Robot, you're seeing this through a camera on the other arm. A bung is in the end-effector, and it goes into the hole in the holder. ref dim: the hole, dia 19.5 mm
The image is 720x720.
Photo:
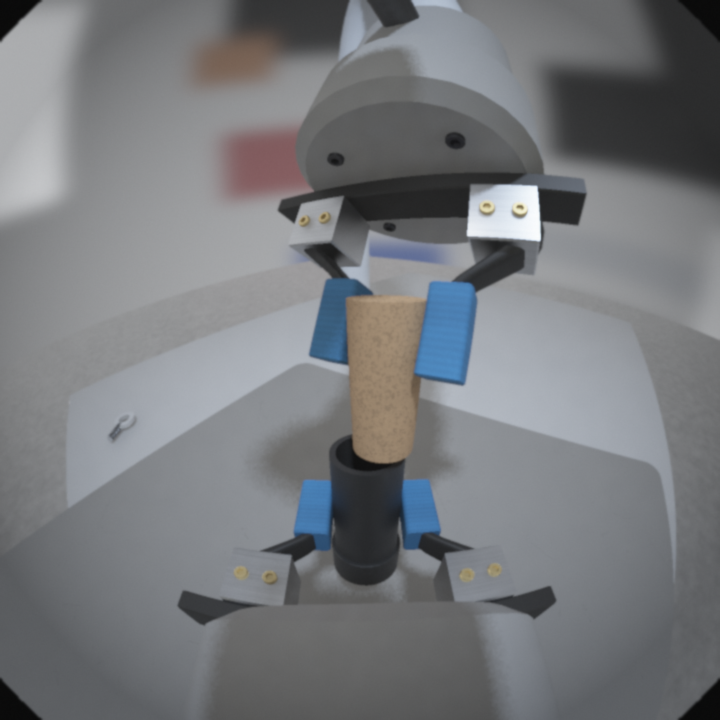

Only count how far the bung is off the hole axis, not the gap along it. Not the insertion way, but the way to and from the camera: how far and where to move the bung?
1.9 mm farther from the camera
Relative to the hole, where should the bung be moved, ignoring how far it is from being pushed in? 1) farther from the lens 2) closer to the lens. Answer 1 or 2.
1
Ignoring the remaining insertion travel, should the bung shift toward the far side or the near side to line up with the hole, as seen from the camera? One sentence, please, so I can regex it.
It should shift toward the far side.
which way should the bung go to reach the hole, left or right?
left
